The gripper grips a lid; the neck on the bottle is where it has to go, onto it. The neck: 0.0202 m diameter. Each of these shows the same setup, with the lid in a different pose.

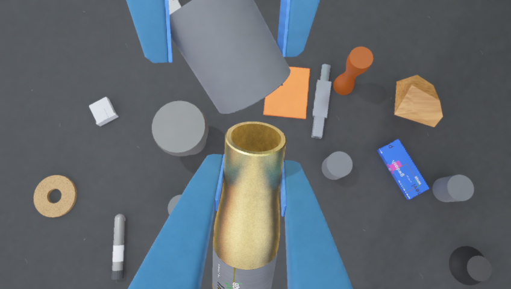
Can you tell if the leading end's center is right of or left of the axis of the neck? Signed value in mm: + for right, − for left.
-2
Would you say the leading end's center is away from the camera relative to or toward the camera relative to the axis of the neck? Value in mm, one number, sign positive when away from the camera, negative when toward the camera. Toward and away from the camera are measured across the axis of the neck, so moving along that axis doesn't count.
1
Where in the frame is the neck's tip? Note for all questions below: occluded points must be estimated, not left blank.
[255, 136]
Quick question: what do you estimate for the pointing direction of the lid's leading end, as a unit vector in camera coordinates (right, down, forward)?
[0.49, 0.79, 0.37]

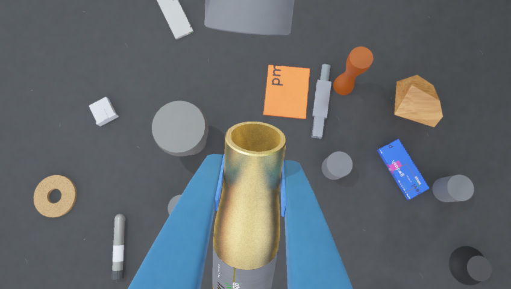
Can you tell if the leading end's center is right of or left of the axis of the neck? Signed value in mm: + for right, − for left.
-5
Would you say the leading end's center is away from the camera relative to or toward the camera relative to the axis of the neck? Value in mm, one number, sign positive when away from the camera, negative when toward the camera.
7
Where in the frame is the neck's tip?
[255, 136]
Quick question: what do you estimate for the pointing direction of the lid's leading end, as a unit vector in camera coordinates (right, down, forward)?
[-0.09, 0.92, 0.38]

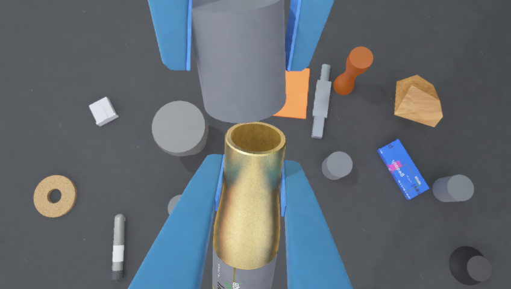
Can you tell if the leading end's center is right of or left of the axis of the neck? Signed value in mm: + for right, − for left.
-4
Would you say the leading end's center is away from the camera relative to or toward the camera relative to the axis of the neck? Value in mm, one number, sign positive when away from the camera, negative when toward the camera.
0
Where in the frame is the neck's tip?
[255, 136]
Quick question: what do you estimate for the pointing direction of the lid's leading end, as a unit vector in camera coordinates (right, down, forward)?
[0.07, 0.80, 0.59]

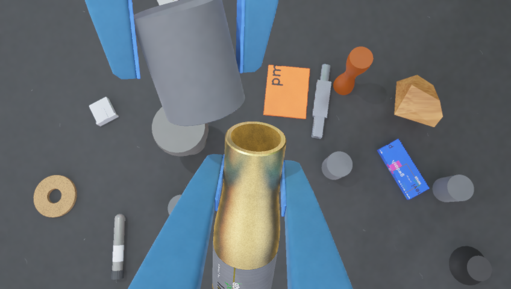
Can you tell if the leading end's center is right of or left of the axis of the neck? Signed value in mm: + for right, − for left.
-16
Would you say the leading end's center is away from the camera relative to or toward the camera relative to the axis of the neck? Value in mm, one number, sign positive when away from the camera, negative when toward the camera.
1
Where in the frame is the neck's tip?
[255, 136]
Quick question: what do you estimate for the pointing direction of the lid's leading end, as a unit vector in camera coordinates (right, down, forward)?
[0.21, 0.85, 0.49]

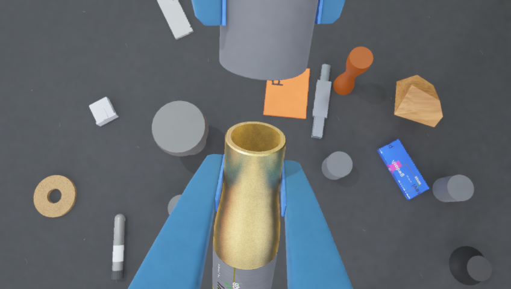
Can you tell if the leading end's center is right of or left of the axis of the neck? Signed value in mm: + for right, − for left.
0
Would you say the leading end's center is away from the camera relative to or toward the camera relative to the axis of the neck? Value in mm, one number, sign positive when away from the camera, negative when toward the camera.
0
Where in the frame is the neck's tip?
[255, 136]
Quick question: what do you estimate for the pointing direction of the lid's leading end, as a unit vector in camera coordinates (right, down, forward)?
[-0.07, 0.82, 0.56]

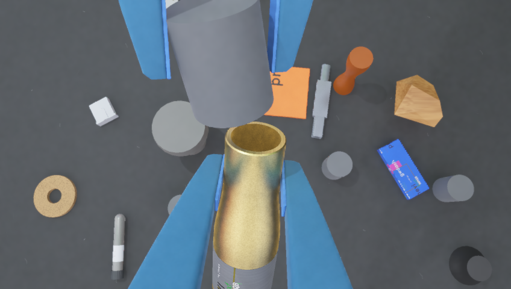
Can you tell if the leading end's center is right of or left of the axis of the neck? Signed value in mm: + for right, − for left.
-8
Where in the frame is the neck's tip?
[255, 136]
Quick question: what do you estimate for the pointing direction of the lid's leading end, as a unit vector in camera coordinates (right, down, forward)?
[0.16, 0.77, 0.61]

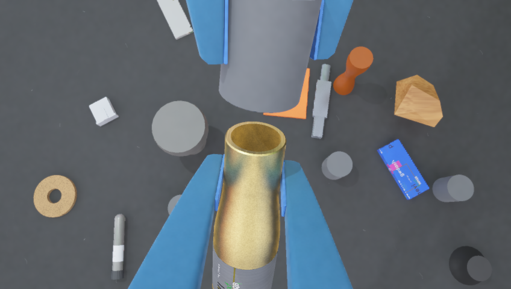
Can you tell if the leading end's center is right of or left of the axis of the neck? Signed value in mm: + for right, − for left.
0
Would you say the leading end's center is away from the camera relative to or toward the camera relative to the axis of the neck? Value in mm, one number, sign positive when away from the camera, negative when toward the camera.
2
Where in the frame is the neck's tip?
[255, 136]
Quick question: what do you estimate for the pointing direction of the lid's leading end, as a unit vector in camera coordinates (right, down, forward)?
[-0.13, 0.83, 0.54]

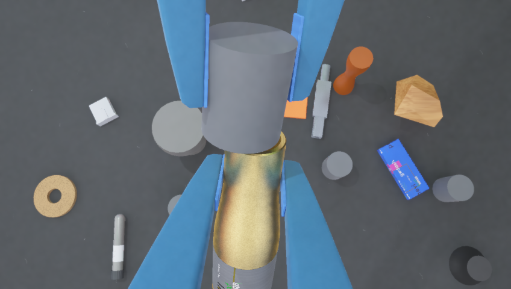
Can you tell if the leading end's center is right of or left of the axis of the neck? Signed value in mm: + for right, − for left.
-5
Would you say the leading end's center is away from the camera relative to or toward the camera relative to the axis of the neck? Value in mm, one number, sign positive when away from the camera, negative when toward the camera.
-2
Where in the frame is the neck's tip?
[255, 136]
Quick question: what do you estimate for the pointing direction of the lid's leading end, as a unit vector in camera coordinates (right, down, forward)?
[-0.12, 0.81, 0.57]
